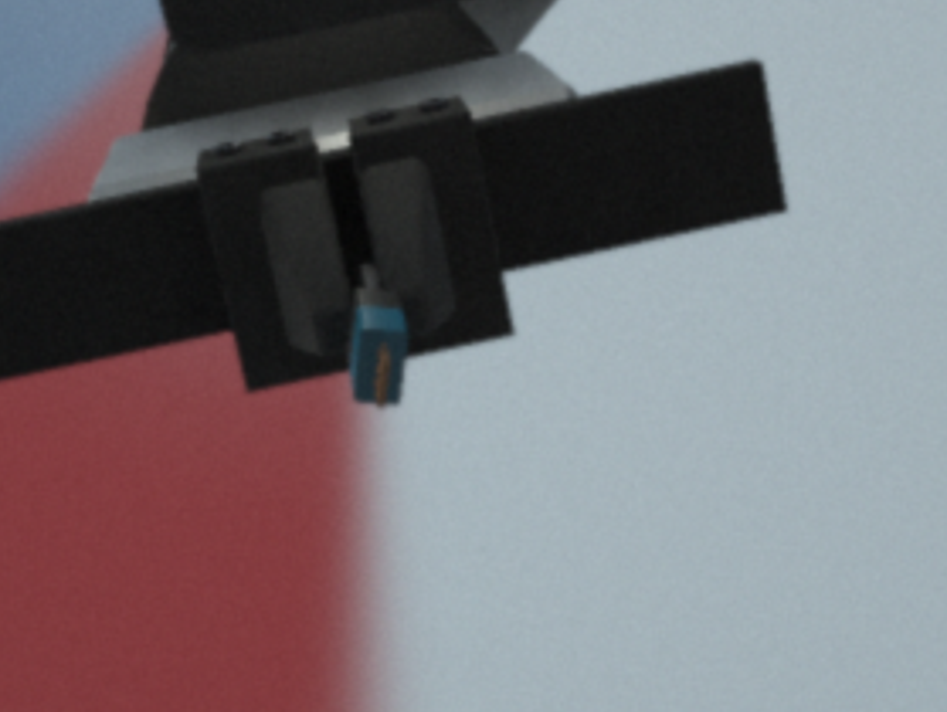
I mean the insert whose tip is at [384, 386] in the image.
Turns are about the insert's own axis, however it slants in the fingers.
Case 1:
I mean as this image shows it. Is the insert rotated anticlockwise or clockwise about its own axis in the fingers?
clockwise
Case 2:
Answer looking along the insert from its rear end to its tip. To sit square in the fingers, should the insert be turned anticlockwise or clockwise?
clockwise
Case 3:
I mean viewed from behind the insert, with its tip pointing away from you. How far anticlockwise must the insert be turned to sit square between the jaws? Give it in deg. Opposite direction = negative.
-18.0
